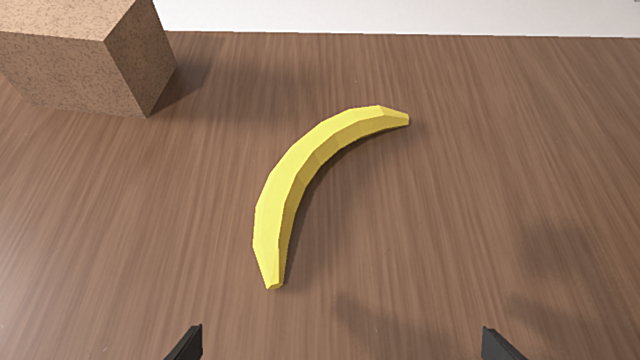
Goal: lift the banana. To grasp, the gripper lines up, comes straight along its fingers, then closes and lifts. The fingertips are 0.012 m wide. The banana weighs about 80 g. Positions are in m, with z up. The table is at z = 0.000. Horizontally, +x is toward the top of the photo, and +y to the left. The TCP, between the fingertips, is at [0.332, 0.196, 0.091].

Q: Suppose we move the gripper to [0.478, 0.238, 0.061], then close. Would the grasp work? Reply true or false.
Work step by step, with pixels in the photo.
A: Open fingertips: [192, 110] and [345, 112]
Their height above the table: 0.061 m
Way in: clear.
Between the pads: nothing. They close 0.041 m short of it.
Answer: false

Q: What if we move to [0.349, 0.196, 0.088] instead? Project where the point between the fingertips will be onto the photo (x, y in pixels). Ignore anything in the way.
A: [340, 295]

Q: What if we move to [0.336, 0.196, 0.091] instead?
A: [342, 328]

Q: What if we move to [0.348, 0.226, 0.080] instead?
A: [267, 303]

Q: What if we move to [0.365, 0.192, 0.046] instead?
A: [342, 288]

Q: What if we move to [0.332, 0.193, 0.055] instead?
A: [342, 354]

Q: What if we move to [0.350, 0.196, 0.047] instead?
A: [335, 316]
